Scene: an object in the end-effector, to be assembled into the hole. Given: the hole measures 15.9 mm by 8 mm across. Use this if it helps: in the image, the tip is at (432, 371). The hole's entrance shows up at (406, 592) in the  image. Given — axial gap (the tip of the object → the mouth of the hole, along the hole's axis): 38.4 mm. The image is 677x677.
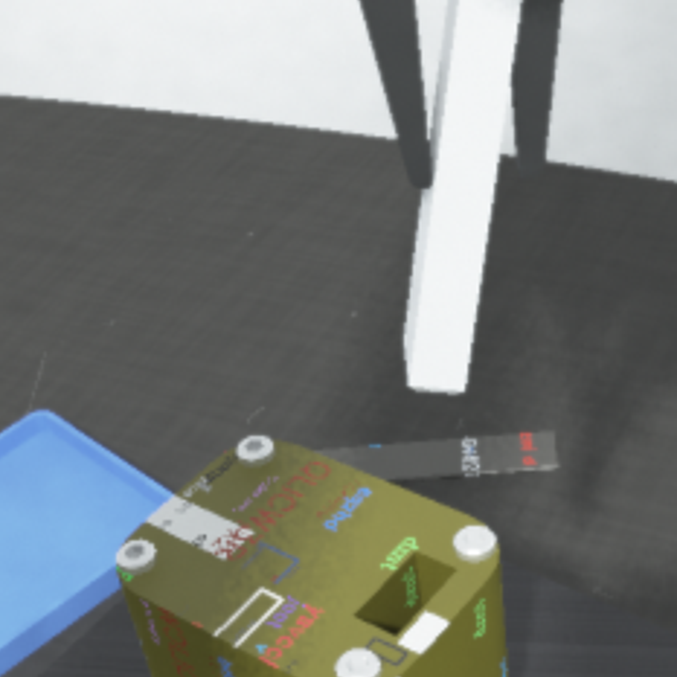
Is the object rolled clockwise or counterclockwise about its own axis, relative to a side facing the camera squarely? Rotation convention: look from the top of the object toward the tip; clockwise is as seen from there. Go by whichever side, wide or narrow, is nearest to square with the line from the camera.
Counterclockwise
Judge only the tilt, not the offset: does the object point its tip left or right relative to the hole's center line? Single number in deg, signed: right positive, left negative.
-12.7
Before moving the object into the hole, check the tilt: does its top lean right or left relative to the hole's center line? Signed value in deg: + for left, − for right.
-12.7
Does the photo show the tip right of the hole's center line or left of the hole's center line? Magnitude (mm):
7.3 mm right
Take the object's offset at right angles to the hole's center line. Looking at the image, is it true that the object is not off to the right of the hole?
No
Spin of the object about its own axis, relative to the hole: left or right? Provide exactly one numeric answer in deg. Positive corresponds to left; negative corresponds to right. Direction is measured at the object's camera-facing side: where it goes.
-38.4
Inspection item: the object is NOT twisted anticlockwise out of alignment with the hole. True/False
False
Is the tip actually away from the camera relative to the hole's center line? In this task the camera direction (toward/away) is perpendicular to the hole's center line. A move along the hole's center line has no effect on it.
Yes
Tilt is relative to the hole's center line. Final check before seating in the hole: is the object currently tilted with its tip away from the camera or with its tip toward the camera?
It is tilted with its tip 12.9° toward the camera.
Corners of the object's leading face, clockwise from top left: (410, 350), (448, 353), (455, 393), (415, 390)
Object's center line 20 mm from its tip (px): (451, 228)
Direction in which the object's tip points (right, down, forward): [-0.13, 0.87, 0.47]
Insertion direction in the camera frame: [0.07, 0.74, 0.67]
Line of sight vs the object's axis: 67.1 degrees
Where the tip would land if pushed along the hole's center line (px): (453, 575)
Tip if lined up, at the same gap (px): (378, 388)
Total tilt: 18.0 degrees
